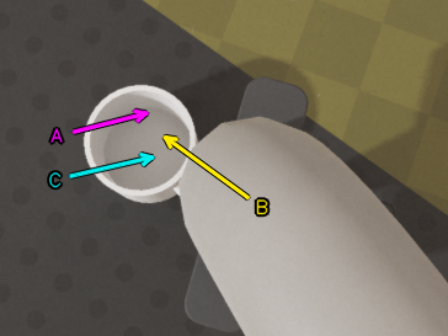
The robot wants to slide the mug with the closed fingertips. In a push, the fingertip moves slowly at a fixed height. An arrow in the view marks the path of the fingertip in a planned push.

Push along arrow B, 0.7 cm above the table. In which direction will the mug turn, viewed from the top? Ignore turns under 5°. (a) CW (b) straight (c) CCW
c

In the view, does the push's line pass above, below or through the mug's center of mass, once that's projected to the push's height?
Above it

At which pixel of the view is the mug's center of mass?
(151, 153)

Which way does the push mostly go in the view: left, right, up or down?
left

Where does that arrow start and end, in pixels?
From (247, 197) to (165, 137)
